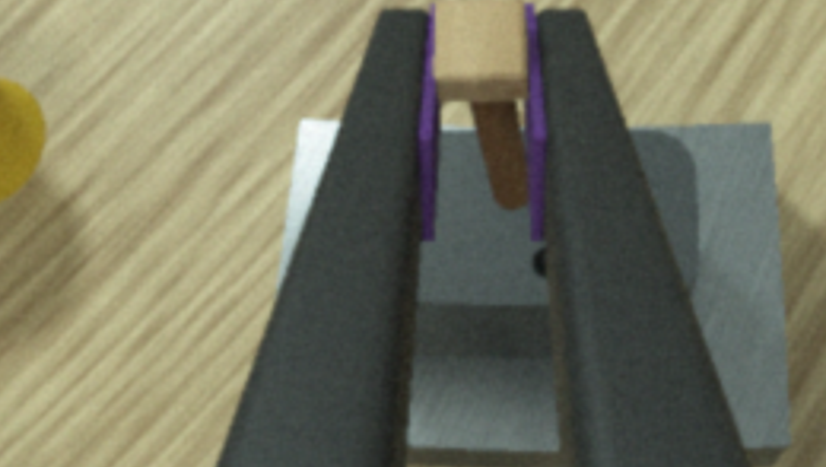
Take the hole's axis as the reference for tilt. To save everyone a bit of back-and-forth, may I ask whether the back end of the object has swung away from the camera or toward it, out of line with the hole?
Toward
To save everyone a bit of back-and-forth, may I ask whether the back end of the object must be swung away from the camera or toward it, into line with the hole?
Away
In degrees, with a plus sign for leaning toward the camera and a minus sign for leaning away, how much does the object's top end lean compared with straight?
+4°
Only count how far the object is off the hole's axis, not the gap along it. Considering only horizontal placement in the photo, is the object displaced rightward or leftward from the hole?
It's displaced leftward.
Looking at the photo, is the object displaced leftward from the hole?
Yes
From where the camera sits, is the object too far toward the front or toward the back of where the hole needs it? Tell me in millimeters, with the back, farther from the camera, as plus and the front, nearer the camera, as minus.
+2.4 mm
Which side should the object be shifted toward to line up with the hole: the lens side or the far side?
the lens side
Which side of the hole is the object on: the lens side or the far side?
the far side
